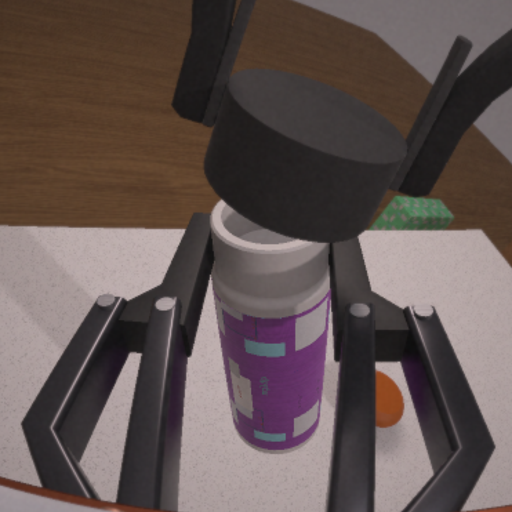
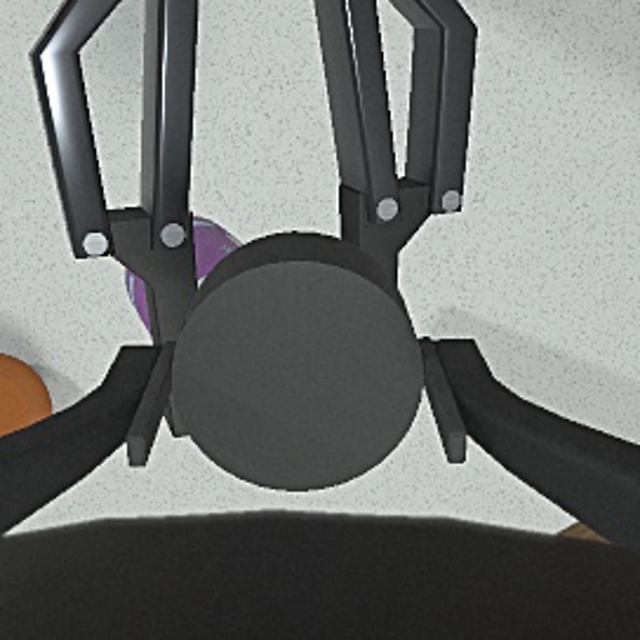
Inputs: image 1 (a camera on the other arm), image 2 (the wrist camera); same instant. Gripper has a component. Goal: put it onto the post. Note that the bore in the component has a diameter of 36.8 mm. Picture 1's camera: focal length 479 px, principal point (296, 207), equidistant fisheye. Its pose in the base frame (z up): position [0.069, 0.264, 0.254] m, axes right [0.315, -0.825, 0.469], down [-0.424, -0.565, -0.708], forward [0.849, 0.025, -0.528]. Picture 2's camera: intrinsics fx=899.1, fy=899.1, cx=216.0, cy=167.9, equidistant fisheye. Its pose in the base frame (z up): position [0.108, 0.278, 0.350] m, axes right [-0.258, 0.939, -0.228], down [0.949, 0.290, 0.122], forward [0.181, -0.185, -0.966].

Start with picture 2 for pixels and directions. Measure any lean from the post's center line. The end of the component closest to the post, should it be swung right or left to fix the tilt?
It should be swung left.
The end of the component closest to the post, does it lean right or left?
It leans right.
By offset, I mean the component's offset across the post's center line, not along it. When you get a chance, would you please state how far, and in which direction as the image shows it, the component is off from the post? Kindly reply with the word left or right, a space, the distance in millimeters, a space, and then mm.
left 7 mm
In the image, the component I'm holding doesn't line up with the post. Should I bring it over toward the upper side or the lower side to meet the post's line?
lower
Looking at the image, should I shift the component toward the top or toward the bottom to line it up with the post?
Shift it toward the bottom of the image.
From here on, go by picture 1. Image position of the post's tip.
(270, 213)
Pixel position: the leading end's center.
(289, 184)
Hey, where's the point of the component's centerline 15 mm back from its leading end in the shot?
(313, 127)
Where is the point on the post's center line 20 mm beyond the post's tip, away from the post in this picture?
(269, 151)
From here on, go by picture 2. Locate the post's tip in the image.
(293, 397)
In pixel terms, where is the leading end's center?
(298, 339)
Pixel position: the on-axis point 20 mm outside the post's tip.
(327, 435)
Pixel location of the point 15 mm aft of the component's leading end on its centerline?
(297, 372)
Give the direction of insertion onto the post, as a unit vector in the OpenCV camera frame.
[-0.24, -0.13, 0.96]
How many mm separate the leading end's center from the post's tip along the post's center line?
22 mm
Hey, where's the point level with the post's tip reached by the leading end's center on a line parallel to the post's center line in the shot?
(261, 305)
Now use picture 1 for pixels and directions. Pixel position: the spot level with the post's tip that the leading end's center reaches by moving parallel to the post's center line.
(288, 261)
